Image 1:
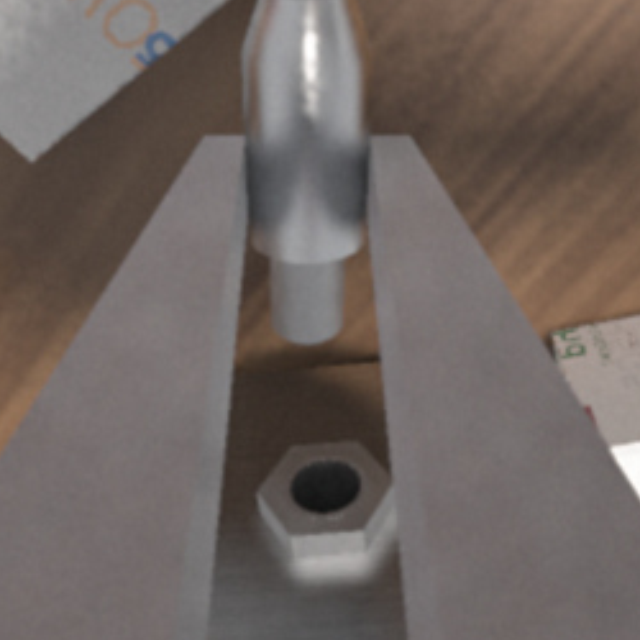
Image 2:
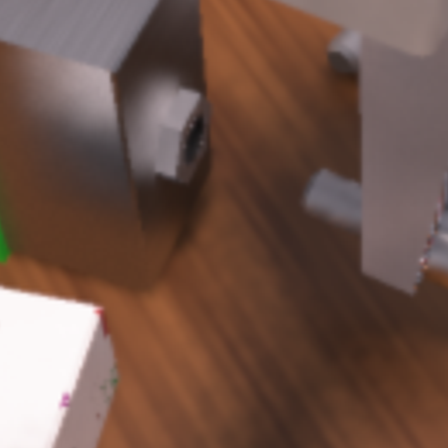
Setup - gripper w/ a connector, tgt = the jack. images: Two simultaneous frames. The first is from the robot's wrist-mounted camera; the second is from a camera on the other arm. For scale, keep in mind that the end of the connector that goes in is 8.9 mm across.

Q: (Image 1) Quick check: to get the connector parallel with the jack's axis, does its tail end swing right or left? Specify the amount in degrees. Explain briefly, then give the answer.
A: Leading end at (307, 330)
30 mm back along its center line: (307, 106)
If it were straight, that would be at (276, 112)
The difference has a component of 31.2 px right
At about 9.14 px/mm, that's 31.2 / 9.14 = 3.4 mm
Its tail end leans asin(3.4 / 30) = 7° that way, so its leading end points left
So: Left, 7°
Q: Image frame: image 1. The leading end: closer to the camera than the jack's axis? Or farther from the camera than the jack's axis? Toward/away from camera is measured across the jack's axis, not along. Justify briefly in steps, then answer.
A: Image 1: leading end at (307, 330), jack at (325, 486)
Image 2: leading end at (309, 188), jack at (194, 140)
Let g be the gap along the axis, d the offset away from image 1's camera, and s the offset to the right in image 1
s ≈ 0.5 mm
In image 1 it looks 18.8 mm out along the axis: 0.69 g + 0.72 d = 18.8
In image 2 it looks 22.7 mm out along the axis: 0.96 g + 0.24 d - 0.15 s = 22.7
Solving: g = 22.6 mm, d = 4.4 mm
So: Farther
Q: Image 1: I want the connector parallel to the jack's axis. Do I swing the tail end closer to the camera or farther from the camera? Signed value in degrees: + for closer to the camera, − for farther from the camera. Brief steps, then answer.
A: If it were straight, the connector would be seen about 52° from end-on
It's seen about 54° from end-on
Its tail end leans 54 - 52 = 2° farther from the camera, so its leading end points closer to the camera
So: 2
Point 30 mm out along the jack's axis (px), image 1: (299, 303)
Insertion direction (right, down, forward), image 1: [0.11, 0.85, 0.51]
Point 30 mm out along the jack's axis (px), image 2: (348, 185)
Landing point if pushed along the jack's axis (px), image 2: (195, 155)
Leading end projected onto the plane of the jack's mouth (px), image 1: (325, 461)
